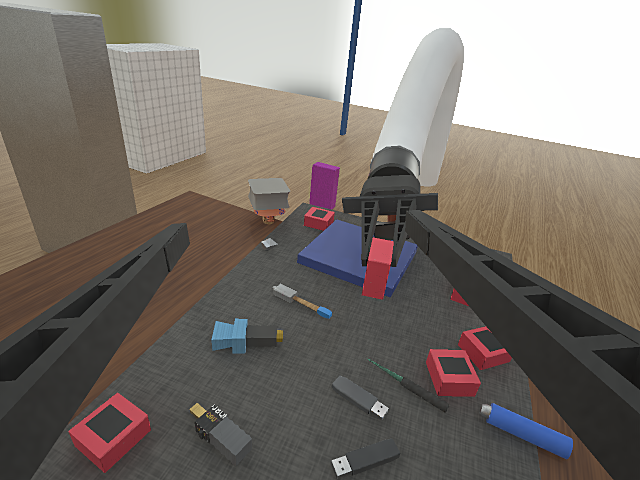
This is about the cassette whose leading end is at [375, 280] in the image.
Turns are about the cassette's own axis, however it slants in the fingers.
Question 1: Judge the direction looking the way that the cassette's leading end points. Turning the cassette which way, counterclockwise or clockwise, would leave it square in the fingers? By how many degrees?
clockwise, 14°

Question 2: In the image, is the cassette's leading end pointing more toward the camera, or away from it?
toward
